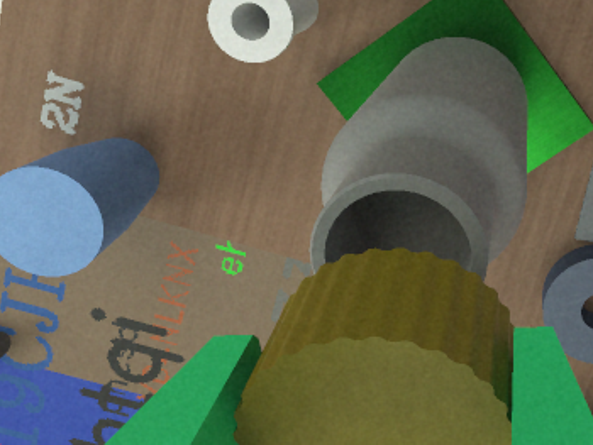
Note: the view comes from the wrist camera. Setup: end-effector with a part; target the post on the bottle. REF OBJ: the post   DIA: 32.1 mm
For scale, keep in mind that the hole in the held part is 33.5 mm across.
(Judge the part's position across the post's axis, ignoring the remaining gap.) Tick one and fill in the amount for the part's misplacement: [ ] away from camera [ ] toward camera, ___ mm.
Away from camera, 5.4 mm
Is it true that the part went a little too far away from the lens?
Yes
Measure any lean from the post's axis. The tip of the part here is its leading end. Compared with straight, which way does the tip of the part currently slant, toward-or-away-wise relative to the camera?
Toward the camera
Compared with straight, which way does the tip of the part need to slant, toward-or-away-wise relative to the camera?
Away from the camera
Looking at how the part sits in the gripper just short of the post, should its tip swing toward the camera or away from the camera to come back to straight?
Its tip should swing 8° away from the camera.
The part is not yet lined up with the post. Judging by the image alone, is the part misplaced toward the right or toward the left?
Toward the right
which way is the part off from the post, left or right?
right
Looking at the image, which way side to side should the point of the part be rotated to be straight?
Right
